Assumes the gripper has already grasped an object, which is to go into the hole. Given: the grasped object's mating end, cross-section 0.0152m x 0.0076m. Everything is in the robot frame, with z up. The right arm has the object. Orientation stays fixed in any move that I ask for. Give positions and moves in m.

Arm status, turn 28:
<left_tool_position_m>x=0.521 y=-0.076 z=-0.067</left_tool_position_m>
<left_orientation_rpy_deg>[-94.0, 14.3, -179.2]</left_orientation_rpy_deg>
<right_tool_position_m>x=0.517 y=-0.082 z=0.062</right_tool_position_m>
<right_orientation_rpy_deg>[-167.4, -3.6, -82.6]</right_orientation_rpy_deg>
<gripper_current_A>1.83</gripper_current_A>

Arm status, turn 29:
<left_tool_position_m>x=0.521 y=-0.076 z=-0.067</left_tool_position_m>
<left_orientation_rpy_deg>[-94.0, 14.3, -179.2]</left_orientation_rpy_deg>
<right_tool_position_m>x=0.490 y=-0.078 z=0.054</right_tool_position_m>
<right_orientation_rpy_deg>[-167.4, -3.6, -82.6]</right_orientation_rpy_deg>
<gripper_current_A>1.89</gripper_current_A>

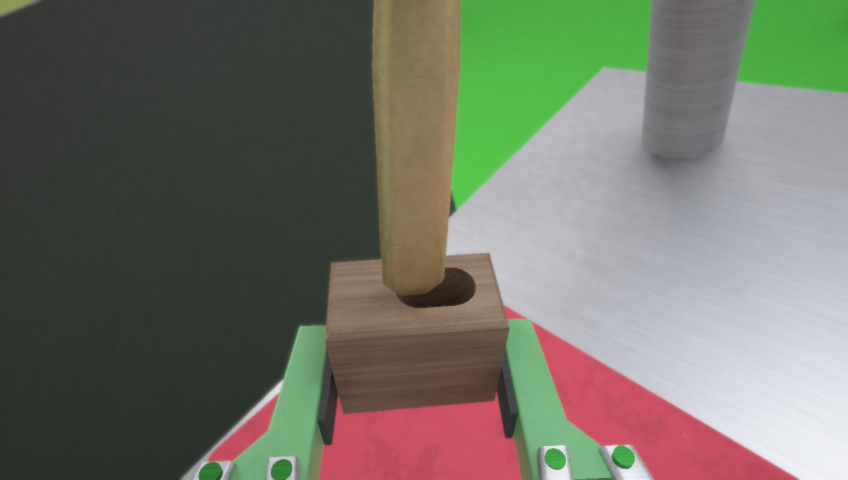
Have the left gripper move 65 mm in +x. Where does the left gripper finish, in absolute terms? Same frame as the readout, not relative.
x=0.586 y=-0.076 z=-0.067
